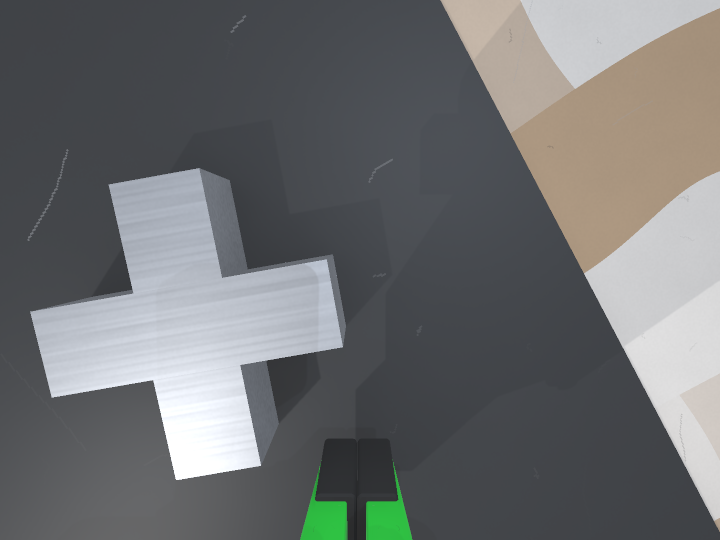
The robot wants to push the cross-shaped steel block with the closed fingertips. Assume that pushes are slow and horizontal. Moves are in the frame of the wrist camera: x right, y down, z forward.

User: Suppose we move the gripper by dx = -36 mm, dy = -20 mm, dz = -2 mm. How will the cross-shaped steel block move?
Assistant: It slides, and turns clockwise by about 25° (seen from above).

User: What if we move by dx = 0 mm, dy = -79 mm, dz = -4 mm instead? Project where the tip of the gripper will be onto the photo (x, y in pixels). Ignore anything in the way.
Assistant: (357, 193)

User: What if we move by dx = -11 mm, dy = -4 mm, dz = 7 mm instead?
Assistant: (318, 455)

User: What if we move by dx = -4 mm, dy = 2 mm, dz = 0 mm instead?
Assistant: (343, 489)

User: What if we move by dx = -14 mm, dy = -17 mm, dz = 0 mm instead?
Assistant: (308, 421)
